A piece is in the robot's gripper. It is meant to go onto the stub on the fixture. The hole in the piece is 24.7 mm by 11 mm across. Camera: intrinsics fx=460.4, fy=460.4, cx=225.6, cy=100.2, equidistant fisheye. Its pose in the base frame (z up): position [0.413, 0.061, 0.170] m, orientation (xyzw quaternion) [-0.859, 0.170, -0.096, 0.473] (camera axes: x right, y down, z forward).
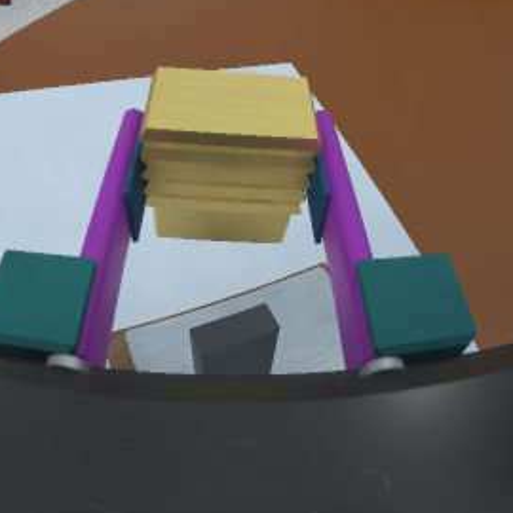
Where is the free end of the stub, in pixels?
(234, 328)
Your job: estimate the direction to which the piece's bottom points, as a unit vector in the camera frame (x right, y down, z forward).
[-0.08, 0.76, 0.65]
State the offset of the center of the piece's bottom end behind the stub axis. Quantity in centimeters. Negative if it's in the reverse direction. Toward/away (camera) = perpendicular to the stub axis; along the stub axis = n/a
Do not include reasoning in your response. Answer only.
+1.75
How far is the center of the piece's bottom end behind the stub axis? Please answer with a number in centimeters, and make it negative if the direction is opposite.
+1.75
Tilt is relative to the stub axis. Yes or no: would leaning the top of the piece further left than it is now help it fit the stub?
yes
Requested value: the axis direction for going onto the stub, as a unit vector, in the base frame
[0.00, 0.00, -1.00]
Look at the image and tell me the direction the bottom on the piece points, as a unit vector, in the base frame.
[-0.01, 0.16, -0.99]
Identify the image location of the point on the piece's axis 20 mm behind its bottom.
(226, 159)
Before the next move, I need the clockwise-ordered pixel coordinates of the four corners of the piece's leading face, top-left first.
(161, 181), (279, 188), (283, 244), (154, 237)
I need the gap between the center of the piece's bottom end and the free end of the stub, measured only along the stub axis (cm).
2.82 cm
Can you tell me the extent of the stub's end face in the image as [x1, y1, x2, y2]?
[188, 302, 280, 356]
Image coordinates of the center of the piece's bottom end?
(219, 212)
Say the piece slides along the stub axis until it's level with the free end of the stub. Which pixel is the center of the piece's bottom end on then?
(220, 277)
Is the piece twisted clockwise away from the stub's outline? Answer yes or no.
Yes
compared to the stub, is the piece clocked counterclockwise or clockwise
clockwise
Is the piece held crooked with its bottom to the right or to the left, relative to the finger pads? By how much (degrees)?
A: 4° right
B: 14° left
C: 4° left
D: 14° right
C
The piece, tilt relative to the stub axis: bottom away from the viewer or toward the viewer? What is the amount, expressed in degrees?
away, 8°
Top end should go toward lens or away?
away
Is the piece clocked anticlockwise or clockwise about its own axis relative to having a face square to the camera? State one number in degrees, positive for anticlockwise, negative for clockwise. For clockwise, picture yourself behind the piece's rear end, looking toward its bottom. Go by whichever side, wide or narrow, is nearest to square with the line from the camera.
+4
